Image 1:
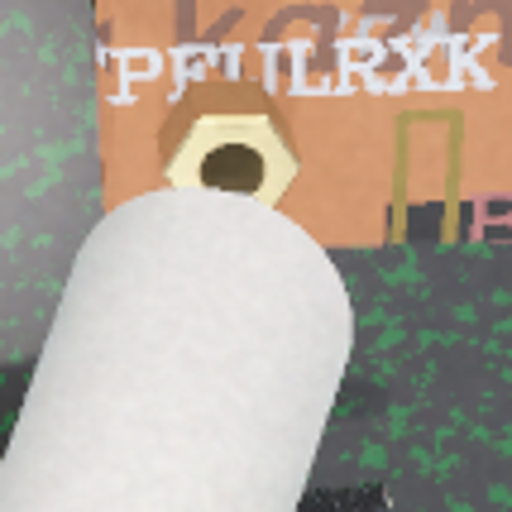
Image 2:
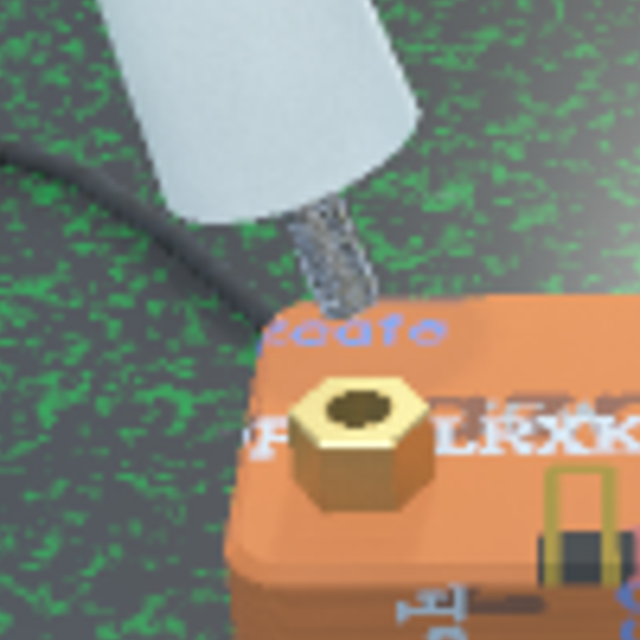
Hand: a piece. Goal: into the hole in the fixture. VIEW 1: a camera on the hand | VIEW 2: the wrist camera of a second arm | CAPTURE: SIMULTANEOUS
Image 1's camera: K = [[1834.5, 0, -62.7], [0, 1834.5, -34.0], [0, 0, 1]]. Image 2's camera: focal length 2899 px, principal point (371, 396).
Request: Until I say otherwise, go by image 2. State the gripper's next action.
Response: Tilt the piece's back end 16° right and 4° toward the camera, pivoting on its tip. Move the piece 1.5 mm toward the camera. Then slide it straight in.
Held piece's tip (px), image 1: (241, 217)
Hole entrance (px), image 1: (232, 171)
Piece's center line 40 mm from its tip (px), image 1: (152, 470)
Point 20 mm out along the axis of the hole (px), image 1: (255, 284)
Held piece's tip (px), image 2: (350, 306)
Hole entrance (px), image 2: (359, 408)
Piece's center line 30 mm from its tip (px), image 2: (243, 31)
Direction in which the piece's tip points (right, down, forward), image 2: [0.33, 0.83, 0.45]
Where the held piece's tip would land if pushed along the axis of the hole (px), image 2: (357, 400)
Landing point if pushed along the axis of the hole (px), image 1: (229, 159)
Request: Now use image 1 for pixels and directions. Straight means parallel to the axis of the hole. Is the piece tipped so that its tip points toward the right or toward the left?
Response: Its tip points toward the right.
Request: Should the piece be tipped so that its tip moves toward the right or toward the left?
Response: Its tip should move toward the left.
